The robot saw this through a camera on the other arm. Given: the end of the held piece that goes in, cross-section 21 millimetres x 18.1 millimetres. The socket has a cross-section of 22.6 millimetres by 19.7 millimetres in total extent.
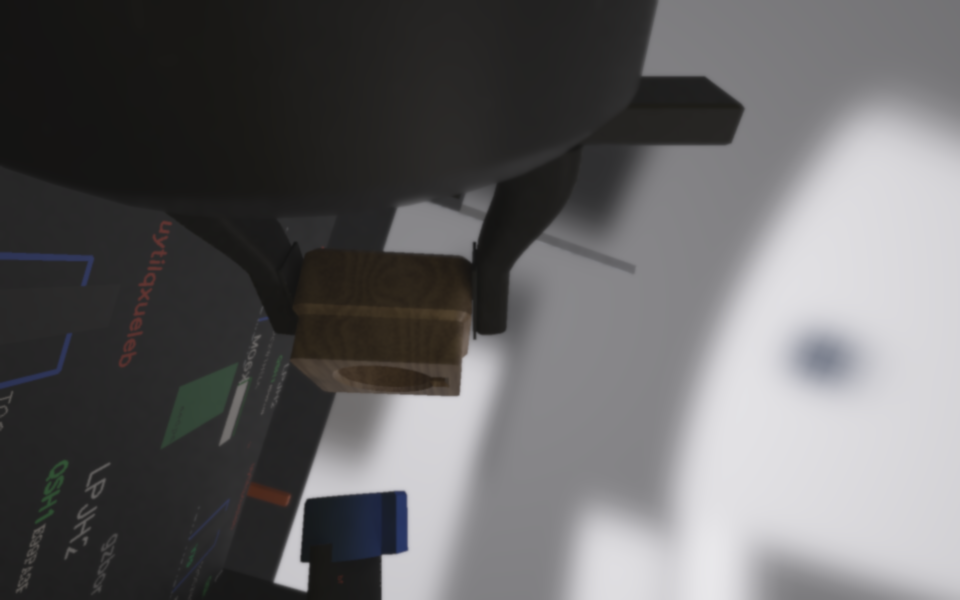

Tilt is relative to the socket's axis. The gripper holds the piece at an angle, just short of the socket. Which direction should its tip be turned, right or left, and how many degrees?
Right, 6.1 degrees
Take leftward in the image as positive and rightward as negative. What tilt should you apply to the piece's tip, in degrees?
-6.1°
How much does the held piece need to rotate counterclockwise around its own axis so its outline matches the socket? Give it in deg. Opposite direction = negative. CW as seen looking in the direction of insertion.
-22.5
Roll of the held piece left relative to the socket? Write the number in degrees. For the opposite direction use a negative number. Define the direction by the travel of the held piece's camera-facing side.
22.5
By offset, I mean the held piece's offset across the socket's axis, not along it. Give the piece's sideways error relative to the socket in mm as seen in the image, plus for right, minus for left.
-4.0 mm
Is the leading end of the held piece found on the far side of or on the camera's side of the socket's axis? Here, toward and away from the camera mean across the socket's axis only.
Far side
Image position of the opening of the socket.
(385, 380)
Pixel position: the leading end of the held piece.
(350, 495)
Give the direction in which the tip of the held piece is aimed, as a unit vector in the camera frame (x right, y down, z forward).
[-0.08, -0.91, 0.40]
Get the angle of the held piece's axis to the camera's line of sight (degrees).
88.9°
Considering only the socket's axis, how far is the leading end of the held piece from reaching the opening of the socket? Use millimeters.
22.5 mm
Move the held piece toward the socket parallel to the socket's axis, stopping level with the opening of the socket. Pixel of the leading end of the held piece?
(365, 388)
